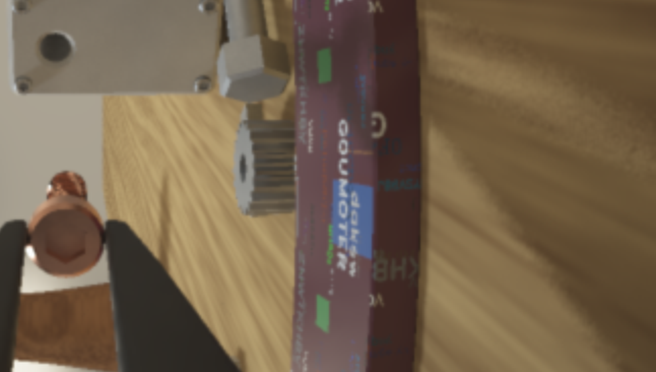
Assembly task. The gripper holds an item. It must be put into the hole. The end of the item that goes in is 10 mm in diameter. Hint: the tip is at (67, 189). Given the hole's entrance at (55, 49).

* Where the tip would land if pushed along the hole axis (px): (66, 47)

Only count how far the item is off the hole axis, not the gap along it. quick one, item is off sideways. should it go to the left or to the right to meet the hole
to the left

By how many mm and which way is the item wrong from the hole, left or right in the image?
4.1 mm right
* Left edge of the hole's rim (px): (39, 49)
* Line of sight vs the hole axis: 24°
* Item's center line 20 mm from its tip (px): (66, 207)

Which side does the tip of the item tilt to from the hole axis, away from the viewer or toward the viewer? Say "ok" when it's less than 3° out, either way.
Away
